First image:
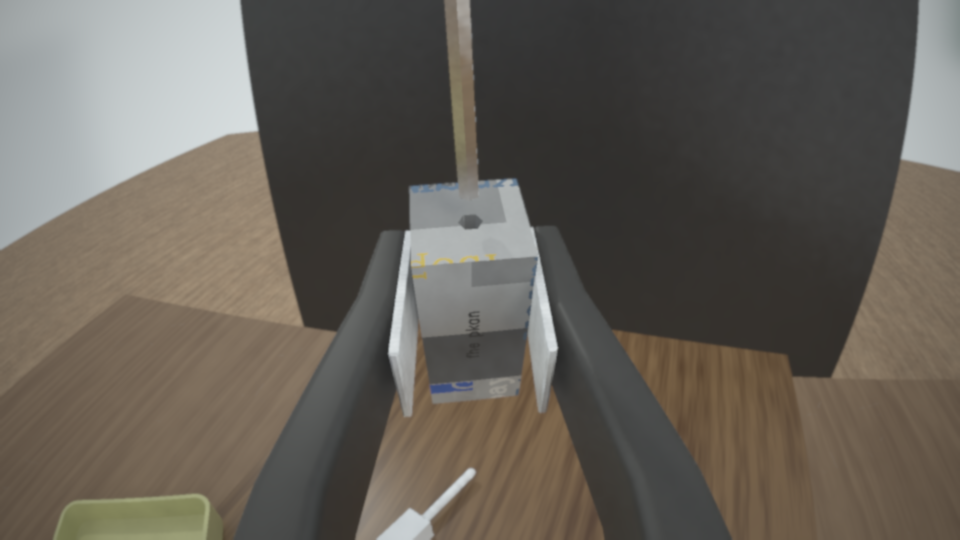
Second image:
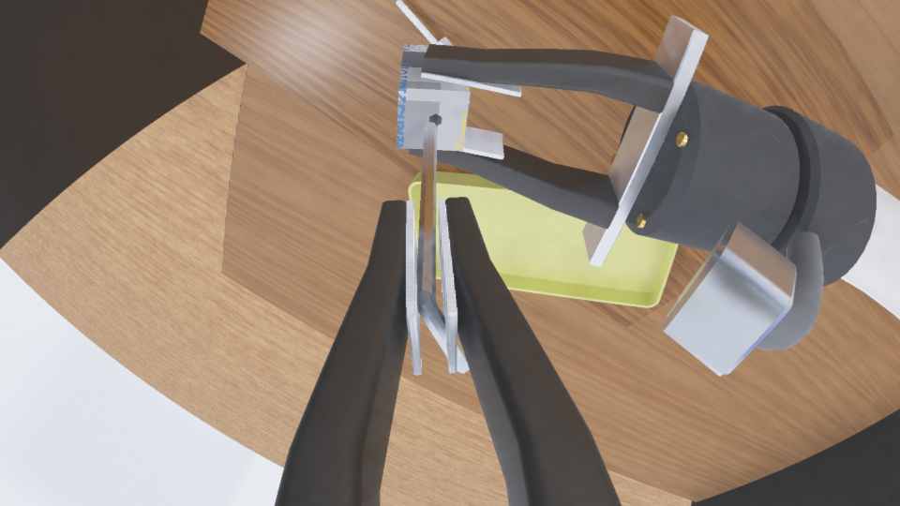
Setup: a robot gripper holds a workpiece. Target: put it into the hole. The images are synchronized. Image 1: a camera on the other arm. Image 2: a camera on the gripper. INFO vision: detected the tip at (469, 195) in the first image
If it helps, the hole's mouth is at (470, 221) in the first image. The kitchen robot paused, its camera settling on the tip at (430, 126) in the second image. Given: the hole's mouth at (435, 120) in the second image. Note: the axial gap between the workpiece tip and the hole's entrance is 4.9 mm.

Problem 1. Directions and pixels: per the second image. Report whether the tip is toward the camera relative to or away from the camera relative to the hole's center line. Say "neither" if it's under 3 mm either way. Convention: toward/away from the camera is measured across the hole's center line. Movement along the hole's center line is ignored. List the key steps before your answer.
The second image: tip at (430, 126), hole at (435, 120)
The first image: tip at (469, 195), hole at (470, 221)
Let g be the gap along the axis, d the offset away from the second image's camera, and s the offset to the right in the second image
s ≈ -1.6 mm
In the second image it looks 1.9 mm out along the axis: 0.43 g + 0.9 d + 0.01 s = 1.9
In the first image it looks 4.7 mm out along the axis: 0.75 g - 0.14 d - 0.65 s = 4.7
Solving: g = 4.8 mm, d = -0.2 mm
So: neither
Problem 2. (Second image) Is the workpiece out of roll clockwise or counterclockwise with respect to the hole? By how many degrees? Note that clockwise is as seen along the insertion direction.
counterclockwise, 24°
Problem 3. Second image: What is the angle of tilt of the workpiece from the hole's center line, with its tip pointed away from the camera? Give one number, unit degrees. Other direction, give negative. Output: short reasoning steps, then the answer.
If it were straight, the workpiece would be seen about 26° from end-on
It's seen about 28° from end-on
Its back end leans 28 - 26 = 2° away from the camera, so its tip points toward the camera
So: -2
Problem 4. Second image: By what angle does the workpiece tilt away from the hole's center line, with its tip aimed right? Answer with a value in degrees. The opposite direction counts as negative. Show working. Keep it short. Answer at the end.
Tip at (430, 126)
50 mm back along its center line: (427, 235)
If it were straight, that would be at (435, 229)
The difference has a component of 8.8 px left
At about 4.55 px/mm, that's 8.8 / 4.55 = 1.9 mm
Its back end leans asin(1.9 / 50) = 2° that way, so its tip points right
So: 2
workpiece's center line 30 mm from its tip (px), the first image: (459, 30)
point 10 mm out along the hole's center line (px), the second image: (436, 134)
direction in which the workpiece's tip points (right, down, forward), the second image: [-0.02, -0.70, 0.71]
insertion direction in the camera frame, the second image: [-0.06, -0.67, 0.74]
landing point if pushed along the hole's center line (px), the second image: (430, 120)
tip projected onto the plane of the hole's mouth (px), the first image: (469, 216)
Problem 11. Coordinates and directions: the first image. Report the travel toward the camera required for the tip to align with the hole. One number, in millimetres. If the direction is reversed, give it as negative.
1.6
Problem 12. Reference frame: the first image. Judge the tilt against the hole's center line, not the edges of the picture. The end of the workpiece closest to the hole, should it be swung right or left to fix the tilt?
It should be swung left.
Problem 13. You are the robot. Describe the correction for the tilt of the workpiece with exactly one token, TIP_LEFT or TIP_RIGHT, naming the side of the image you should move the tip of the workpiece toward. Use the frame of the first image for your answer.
TIP_LEFT
